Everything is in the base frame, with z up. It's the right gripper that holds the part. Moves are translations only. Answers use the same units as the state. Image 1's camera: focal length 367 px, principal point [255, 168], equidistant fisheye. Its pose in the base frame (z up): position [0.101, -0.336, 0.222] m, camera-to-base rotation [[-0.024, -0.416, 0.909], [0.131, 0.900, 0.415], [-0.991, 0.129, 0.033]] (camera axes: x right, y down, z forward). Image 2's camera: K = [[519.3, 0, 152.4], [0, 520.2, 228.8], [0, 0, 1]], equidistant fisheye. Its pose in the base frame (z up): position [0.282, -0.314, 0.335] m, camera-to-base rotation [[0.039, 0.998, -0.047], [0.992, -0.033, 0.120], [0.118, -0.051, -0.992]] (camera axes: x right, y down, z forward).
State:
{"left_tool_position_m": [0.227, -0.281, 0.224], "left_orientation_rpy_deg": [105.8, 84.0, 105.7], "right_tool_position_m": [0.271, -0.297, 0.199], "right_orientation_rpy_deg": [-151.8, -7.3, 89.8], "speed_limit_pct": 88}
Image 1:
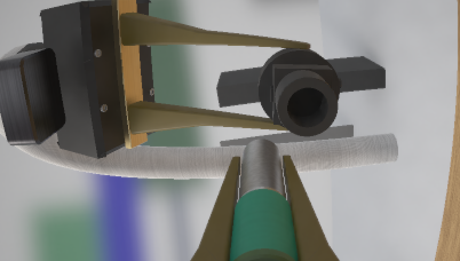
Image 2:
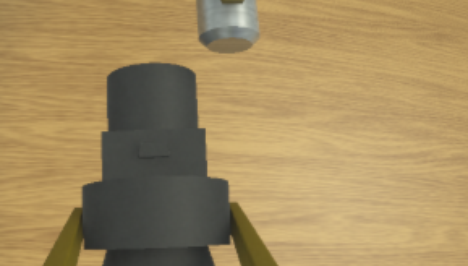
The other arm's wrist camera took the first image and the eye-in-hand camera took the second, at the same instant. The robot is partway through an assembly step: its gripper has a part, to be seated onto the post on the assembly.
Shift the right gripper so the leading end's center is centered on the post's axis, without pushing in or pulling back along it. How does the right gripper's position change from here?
[0.001, 0.016, 0.020]
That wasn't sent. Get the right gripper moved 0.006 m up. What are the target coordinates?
[0.271, -0.297, 0.205]
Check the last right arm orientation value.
[-151.8, -7.3, 89.8]
